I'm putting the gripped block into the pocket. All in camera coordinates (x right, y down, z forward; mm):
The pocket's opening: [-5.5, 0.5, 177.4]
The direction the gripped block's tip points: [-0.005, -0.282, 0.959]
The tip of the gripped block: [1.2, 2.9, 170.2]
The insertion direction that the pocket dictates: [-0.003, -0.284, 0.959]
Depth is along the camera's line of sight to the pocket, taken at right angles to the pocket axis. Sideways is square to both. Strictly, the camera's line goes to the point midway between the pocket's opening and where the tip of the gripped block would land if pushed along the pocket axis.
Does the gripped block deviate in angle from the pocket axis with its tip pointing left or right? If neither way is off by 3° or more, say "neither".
neither

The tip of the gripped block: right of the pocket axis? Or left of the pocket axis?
Right

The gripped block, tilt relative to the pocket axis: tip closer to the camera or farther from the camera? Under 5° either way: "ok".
ok
